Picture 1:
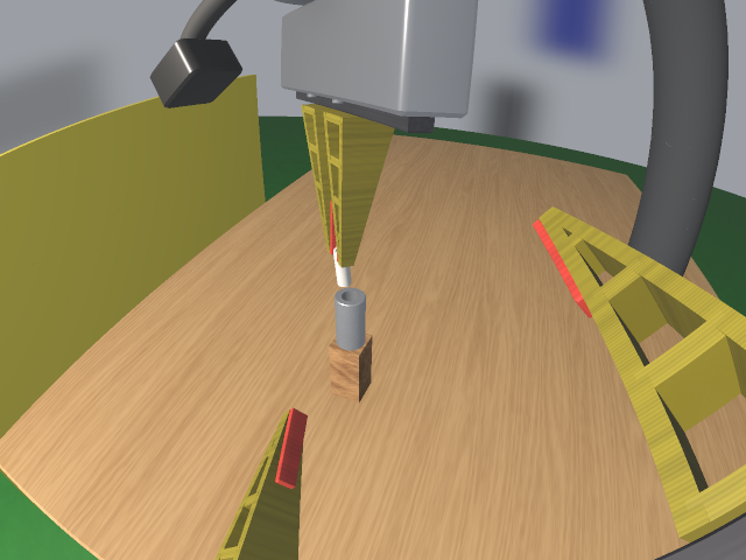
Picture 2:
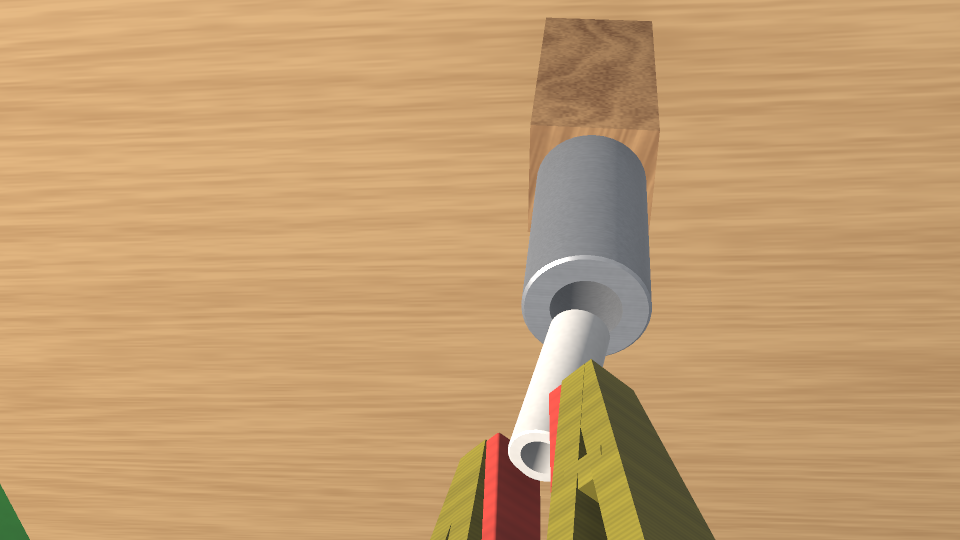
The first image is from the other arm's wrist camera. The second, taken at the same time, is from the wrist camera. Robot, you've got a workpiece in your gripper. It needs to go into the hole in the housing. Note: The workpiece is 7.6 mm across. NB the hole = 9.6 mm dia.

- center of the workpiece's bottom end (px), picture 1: (344, 282)
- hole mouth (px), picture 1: (350, 296)
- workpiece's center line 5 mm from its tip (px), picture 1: (343, 275)
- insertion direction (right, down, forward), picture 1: [-0.02, 0.83, 0.55]
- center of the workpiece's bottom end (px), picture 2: (579, 334)
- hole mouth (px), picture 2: (586, 310)
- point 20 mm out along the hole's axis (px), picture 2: (581, 416)
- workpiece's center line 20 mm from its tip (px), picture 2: (544, 447)
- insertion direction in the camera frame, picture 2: [0.11, -0.58, 0.81]
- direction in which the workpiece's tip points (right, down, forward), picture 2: [0.26, -0.56, 0.79]
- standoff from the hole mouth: 9 mm
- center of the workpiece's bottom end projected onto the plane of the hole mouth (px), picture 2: (581, 292)
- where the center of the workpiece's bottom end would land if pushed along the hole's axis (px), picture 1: (344, 295)
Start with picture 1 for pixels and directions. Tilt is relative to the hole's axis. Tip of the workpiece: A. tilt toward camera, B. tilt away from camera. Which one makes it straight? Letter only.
A
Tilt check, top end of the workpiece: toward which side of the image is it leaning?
Left
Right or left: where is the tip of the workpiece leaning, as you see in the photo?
right
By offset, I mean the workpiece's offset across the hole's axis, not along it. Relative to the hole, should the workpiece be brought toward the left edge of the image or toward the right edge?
It should be brought toward the right edge.
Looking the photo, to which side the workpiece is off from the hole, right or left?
Left
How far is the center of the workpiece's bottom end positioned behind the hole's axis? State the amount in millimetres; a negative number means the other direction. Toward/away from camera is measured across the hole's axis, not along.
1
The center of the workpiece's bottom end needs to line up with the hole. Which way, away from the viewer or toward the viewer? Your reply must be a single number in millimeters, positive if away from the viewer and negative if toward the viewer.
-1
